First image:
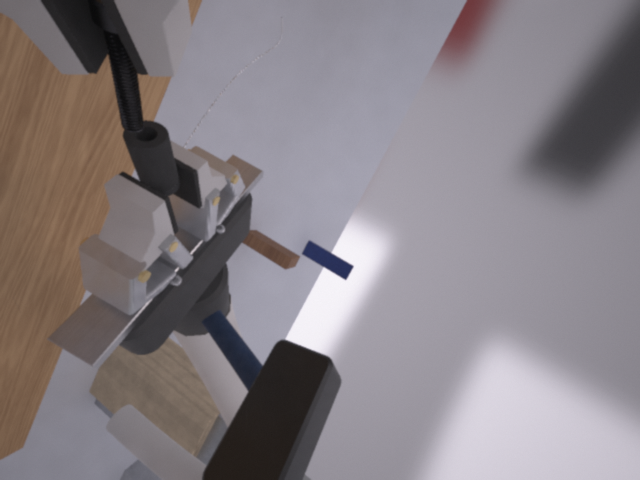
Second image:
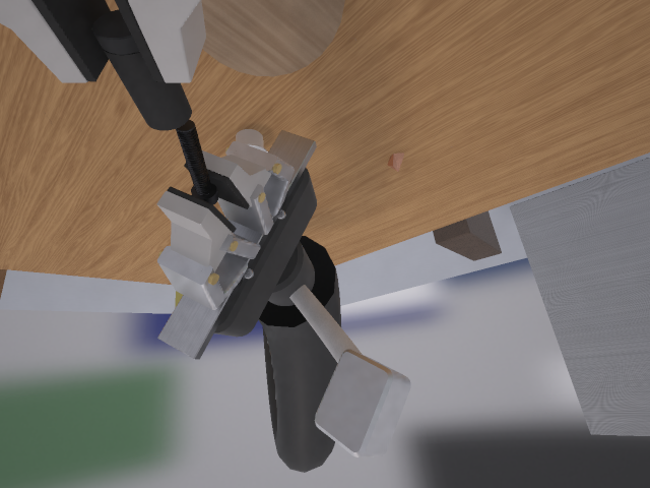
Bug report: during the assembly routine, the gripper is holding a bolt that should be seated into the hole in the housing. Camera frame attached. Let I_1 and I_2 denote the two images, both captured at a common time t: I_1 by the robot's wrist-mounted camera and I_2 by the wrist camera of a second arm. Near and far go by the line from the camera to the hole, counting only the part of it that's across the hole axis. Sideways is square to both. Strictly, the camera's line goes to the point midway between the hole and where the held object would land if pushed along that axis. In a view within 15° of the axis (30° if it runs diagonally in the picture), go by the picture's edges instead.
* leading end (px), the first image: [133, 126]
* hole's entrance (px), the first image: [145, 133]
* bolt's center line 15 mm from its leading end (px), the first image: [125, 78]
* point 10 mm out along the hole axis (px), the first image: [137, 106]
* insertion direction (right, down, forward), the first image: [-0.23, 0.49, 0.84]
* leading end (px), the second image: [184, 124]
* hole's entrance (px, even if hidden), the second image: [169, 116]
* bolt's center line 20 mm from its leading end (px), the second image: [199, 173]
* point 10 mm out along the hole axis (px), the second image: [182, 142]
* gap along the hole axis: 4 mm
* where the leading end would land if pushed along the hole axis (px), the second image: [179, 113]
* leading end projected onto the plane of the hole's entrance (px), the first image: [136, 136]

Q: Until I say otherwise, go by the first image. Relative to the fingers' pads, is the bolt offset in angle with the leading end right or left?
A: left

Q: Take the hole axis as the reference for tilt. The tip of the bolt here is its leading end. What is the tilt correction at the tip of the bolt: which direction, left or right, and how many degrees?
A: Right, 7.3°

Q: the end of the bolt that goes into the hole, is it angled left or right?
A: left

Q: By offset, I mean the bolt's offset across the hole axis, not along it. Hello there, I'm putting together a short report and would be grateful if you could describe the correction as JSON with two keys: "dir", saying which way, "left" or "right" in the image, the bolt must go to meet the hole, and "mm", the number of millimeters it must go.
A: {"dir": "right", "mm": 3}

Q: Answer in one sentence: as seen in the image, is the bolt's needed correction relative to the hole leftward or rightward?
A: Its needed correction is rightward.

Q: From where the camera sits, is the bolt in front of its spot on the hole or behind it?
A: in front

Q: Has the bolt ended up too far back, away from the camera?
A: No
